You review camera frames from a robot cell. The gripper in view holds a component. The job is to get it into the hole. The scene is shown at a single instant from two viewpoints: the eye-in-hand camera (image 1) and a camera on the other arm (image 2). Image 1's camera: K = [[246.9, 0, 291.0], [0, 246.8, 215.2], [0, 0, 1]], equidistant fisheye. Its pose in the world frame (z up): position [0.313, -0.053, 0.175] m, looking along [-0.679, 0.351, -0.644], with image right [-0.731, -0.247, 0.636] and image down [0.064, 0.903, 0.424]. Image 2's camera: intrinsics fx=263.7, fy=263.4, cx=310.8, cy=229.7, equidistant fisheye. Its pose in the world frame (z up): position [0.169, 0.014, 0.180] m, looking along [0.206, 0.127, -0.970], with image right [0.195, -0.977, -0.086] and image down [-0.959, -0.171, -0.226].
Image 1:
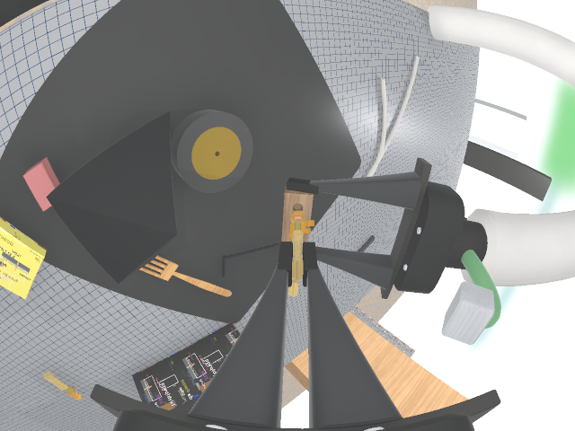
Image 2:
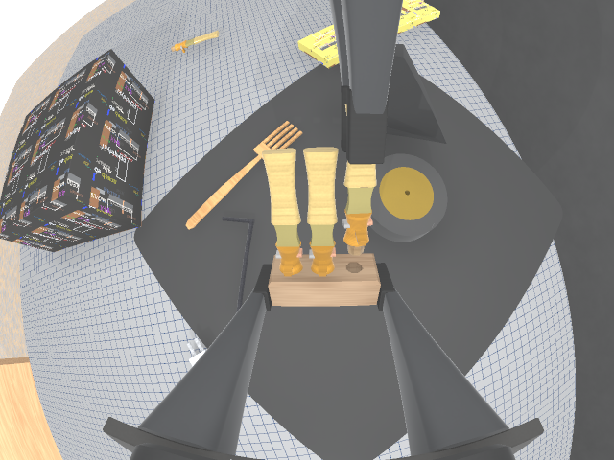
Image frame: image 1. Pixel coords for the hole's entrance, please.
(297, 208)
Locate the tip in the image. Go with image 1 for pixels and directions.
(297, 214)
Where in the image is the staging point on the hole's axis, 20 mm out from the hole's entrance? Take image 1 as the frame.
(297, 220)
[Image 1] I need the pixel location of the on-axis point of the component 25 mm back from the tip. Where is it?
(297, 232)
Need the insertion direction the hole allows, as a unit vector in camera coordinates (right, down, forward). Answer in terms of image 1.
[0.03, -0.45, 0.89]
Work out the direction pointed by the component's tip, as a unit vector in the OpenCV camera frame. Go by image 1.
[0.03, -0.45, 0.89]
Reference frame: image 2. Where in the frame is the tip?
(355, 250)
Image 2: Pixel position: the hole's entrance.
(354, 266)
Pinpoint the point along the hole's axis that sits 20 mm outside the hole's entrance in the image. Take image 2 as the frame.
(357, 232)
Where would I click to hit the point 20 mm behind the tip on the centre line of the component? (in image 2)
(358, 212)
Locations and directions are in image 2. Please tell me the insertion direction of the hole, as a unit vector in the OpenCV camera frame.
[0.04, 0.81, 0.58]
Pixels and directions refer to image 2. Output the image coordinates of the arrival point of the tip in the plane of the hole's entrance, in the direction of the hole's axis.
(353, 266)
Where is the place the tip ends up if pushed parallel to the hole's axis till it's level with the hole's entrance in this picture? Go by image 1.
(297, 208)
